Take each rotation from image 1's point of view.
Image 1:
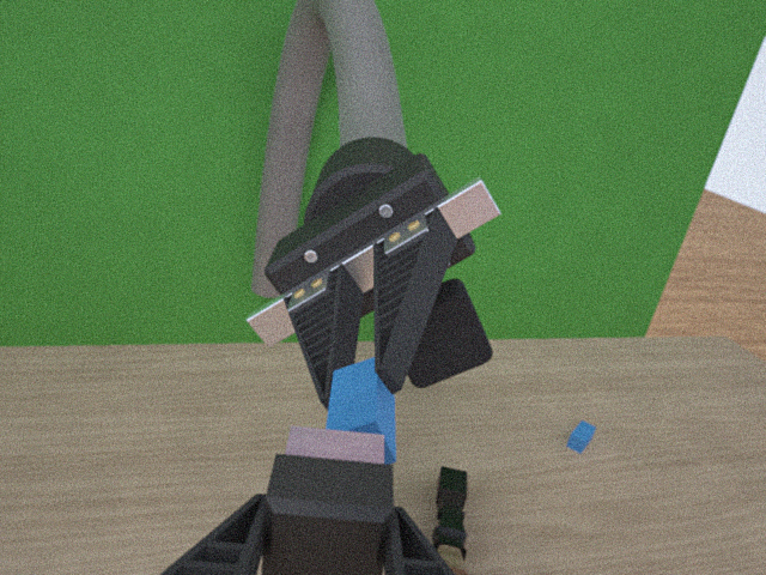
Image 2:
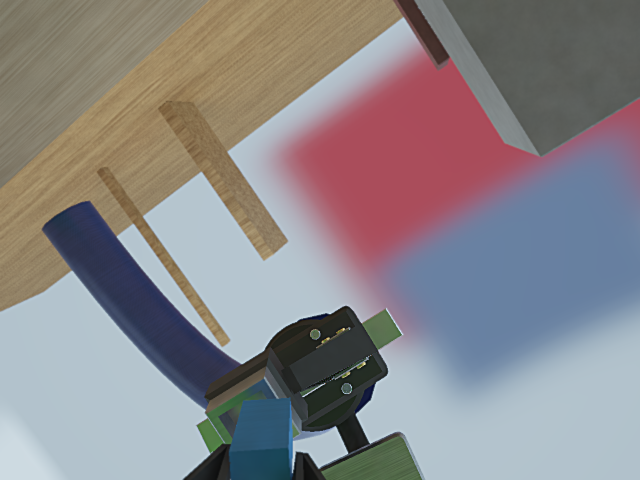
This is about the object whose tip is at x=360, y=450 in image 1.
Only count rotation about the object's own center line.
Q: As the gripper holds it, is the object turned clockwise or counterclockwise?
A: Clockwise
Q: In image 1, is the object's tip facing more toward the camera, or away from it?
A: Toward
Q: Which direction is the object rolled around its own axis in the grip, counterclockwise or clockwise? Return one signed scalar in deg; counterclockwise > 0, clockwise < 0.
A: -11
